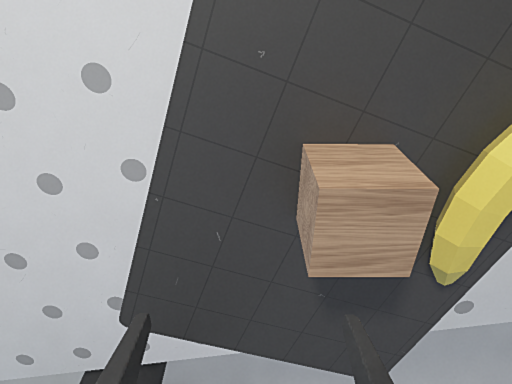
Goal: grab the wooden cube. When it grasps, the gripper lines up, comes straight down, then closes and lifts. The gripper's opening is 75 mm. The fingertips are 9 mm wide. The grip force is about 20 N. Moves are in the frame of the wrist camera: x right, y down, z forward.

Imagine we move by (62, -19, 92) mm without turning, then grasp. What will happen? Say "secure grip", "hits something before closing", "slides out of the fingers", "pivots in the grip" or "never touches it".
secure grip
